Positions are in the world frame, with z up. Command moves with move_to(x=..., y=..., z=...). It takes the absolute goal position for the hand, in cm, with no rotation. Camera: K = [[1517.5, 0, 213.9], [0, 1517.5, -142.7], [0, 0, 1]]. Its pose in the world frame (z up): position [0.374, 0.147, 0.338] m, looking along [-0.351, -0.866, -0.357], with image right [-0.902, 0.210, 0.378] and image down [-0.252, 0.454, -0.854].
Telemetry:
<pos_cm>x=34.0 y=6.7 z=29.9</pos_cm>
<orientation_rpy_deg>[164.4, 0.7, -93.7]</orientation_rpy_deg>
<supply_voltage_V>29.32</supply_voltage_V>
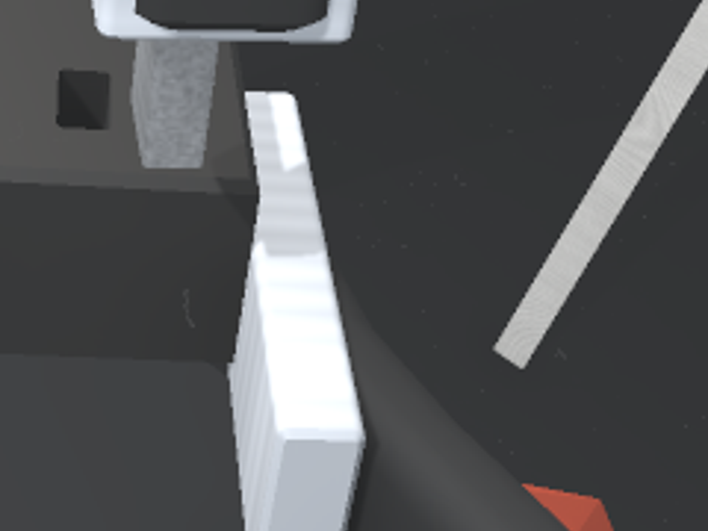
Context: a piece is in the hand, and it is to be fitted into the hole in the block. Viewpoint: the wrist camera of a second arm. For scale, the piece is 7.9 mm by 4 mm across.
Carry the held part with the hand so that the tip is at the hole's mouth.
move_to(x=34.0, y=5.0, z=28.9)
